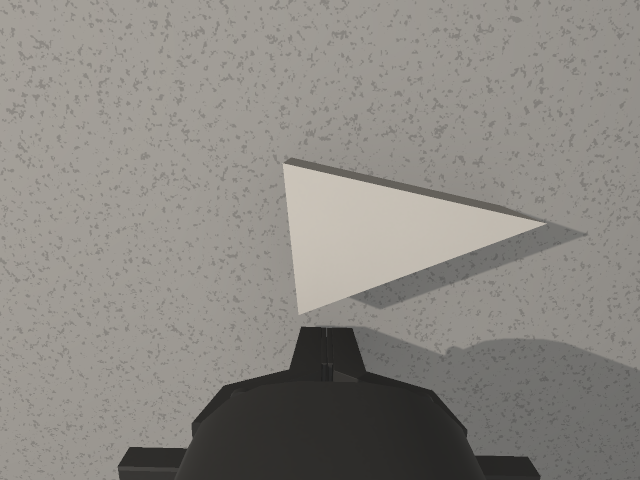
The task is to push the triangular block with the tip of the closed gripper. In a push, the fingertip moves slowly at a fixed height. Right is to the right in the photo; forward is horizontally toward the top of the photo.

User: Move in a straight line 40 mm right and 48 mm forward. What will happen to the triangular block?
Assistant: It slides, and turns counterclockwise by about 20° (seen from above).

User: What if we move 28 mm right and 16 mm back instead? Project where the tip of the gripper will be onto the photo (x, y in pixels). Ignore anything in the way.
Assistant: (404, 391)

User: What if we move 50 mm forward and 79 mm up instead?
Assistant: (334, 346)
